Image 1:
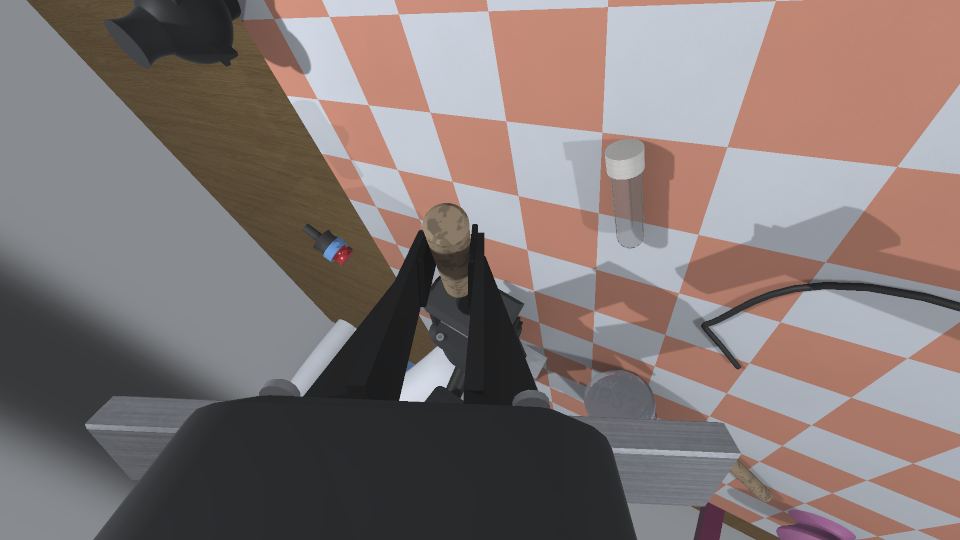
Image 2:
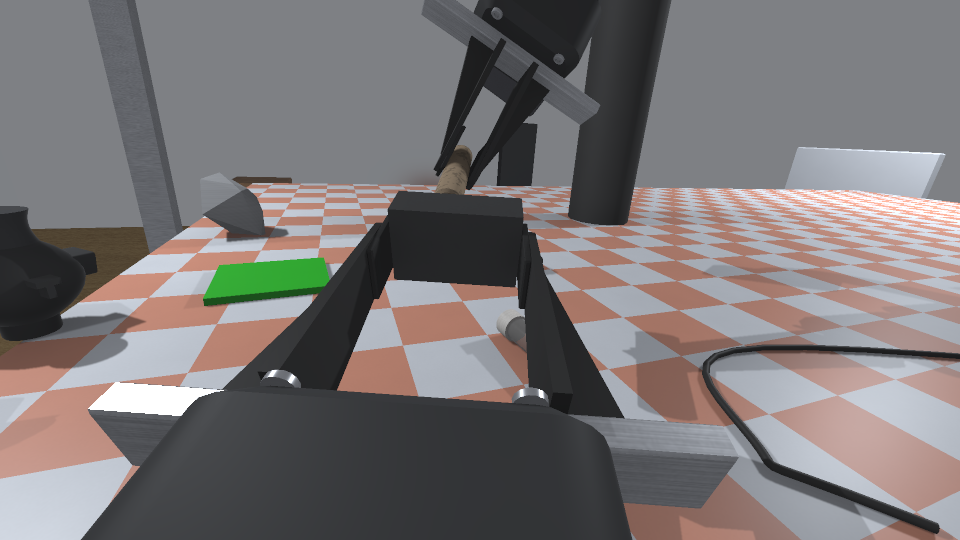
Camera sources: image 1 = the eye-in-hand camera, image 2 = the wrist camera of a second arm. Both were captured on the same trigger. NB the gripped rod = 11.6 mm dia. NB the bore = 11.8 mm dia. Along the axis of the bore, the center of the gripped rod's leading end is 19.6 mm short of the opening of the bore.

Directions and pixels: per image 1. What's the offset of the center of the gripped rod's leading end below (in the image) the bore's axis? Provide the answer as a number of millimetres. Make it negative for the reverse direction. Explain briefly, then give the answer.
Leading end at [458, 284], bore at [470, 301]
Gap along the axis ≈ 19.6 mm
Pushed straight in, it lands at [461, 294]
Its miss has a component of 6.4 px up in the image
Scale that way ≈ 2.19 px/mm
Offset = 6.4 / 2.19 = 2.9 mm
Answer: -2.9

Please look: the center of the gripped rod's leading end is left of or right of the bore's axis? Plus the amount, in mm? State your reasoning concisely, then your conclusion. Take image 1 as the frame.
Leading end at [458, 284], bore at [470, 301]
Gap along the axis ≈ 19.6 mm
Pushed straight in, it lands at [461, 294]
Its miss has a component of 9.0 px left
Scale that way ≈ 2.24 px/mm
Offset = 9.0 / 2.24 = 4.0 mm
Answer: Left, 4.0 mm
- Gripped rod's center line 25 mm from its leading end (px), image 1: [454, 265]
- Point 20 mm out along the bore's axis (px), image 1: [468, 290]
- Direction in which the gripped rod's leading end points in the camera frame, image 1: [0.00, 0.28, 0.96]
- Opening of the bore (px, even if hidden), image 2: [454, 227]
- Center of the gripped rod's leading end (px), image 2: [446, 203]
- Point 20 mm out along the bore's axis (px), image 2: [459, 203]
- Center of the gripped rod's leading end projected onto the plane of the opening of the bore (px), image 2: [439, 227]
